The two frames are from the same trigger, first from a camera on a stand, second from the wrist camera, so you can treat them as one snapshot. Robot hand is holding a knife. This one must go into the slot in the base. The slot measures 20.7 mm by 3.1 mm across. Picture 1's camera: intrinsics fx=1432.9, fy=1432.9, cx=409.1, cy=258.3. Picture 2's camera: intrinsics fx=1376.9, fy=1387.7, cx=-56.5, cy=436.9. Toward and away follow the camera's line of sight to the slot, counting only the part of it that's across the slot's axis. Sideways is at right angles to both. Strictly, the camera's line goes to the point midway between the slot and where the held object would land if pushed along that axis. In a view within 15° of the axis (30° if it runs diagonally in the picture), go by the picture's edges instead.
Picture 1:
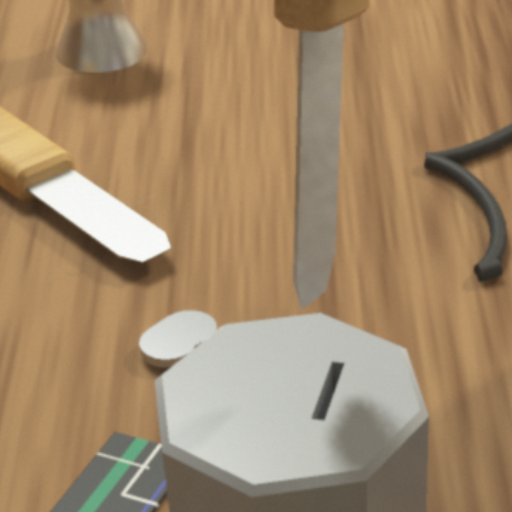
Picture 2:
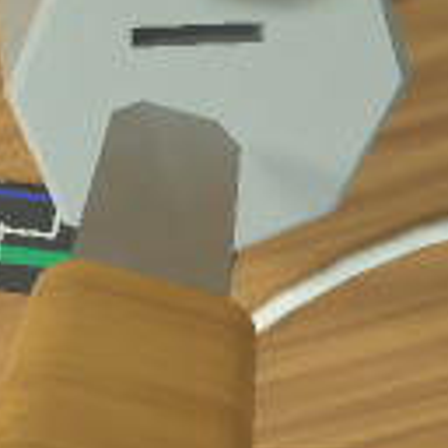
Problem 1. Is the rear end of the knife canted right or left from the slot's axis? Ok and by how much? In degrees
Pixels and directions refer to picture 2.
11° left
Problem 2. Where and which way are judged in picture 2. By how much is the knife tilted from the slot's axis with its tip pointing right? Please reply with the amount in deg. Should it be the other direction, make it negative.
+11
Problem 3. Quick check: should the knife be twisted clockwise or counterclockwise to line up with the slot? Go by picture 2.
counterclockwise
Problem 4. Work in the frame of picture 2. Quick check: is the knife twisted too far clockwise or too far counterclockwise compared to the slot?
clockwise
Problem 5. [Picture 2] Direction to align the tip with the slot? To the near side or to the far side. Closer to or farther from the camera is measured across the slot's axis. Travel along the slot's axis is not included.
near side
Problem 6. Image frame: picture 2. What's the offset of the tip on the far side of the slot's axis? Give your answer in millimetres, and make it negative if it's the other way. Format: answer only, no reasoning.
+1
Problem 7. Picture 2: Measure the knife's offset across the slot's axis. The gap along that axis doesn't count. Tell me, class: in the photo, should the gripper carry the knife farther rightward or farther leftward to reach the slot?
It should carry it farther rightward.
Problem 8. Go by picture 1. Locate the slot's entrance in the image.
(328, 390)
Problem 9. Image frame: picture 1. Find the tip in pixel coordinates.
(313, 299)
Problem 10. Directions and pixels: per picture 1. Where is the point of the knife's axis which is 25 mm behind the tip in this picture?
(316, 195)
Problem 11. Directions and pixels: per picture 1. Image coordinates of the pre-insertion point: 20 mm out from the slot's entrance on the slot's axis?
(326, 321)
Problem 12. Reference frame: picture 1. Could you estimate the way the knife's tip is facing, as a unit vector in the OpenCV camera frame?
[-0.05, 0.92, 0.39]
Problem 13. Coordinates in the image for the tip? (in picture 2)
(179, 112)
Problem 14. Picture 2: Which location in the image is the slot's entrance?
(197, 34)
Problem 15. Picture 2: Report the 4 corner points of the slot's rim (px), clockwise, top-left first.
(131, 27), (265, 22), (263, 42), (130, 47)
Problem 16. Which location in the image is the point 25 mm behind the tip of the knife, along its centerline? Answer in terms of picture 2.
(166, 181)
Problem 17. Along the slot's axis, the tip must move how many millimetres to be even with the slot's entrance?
21 mm
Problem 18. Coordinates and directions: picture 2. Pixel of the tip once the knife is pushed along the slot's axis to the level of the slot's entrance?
(158, 63)
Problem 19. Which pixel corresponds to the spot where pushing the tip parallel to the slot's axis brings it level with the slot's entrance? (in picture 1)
(316, 372)
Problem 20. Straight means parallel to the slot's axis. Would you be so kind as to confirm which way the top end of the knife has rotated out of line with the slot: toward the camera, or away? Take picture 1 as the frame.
Away
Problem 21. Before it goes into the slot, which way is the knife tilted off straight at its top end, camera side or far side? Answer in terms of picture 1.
Far side
